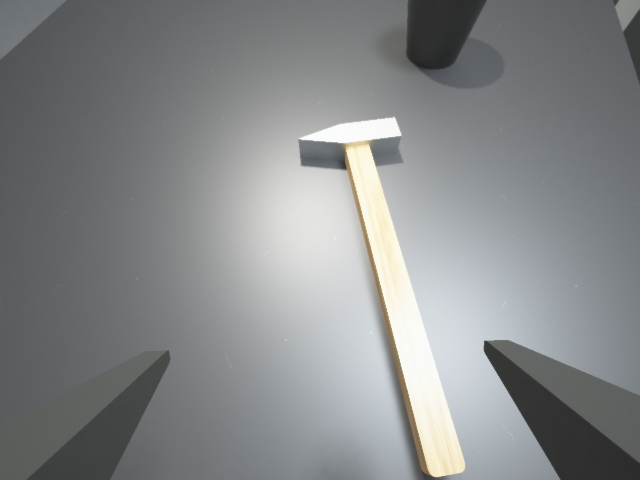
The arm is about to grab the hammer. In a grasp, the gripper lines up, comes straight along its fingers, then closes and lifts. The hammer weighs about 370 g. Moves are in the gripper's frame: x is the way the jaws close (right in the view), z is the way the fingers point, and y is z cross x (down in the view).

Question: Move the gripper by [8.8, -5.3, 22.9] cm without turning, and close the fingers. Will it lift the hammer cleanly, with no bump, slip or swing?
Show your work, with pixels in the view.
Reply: Open fingertips: [359, 156] and [472, 152]
Their height above the table: 1.1 cm
Way in: a finger hits the hammer at [360, 158].
Answer: No.

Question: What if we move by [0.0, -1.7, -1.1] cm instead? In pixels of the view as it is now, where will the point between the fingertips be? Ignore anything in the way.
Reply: [325, 316]

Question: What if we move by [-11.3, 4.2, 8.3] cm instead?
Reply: [134, 339]
